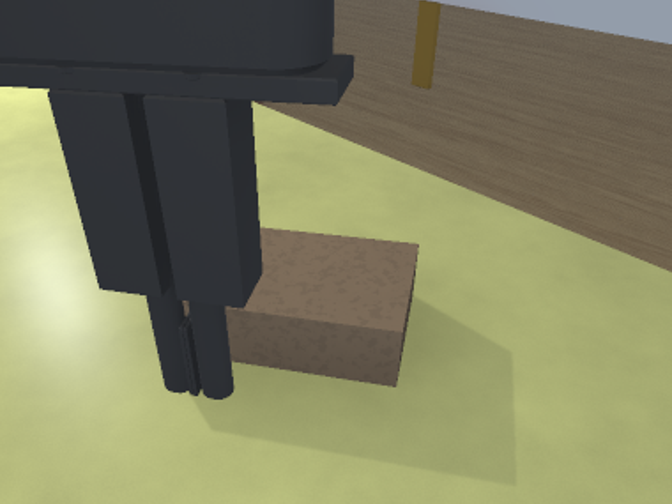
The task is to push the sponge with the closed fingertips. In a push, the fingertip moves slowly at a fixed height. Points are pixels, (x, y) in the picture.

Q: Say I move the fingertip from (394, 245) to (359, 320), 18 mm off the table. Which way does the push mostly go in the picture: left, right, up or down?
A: down

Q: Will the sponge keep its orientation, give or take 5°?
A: No.
